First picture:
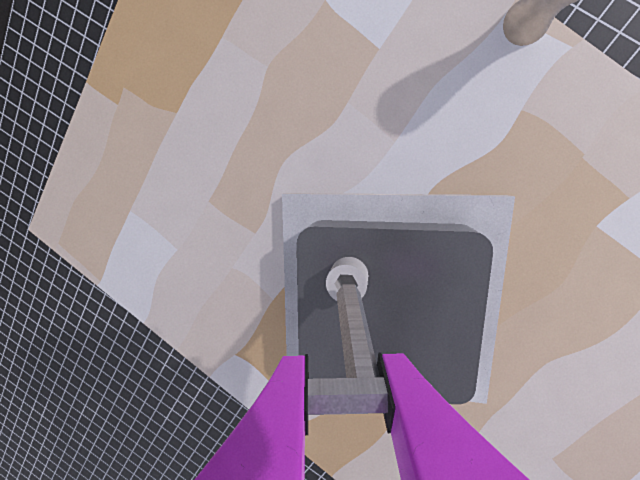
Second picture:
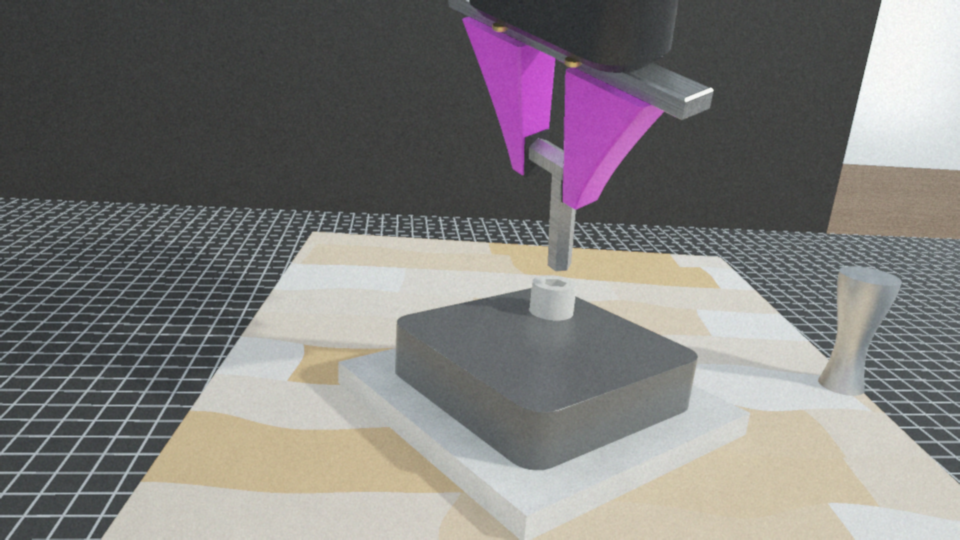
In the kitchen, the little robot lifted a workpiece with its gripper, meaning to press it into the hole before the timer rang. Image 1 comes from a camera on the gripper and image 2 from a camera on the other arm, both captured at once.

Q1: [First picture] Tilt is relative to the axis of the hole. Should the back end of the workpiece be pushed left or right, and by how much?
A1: Left, 16°
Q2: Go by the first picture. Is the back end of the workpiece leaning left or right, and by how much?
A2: Right, 16°
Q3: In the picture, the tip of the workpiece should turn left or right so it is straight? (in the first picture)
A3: right
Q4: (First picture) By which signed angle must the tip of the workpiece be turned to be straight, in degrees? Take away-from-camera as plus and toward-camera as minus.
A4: +13°
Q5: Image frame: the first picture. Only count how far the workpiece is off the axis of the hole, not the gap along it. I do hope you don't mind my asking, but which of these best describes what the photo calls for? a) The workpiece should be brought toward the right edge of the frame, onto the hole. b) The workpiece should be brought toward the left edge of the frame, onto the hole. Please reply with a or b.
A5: b
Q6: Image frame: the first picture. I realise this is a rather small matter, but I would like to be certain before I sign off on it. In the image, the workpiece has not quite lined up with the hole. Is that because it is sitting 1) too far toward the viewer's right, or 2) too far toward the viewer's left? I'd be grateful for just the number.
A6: 1
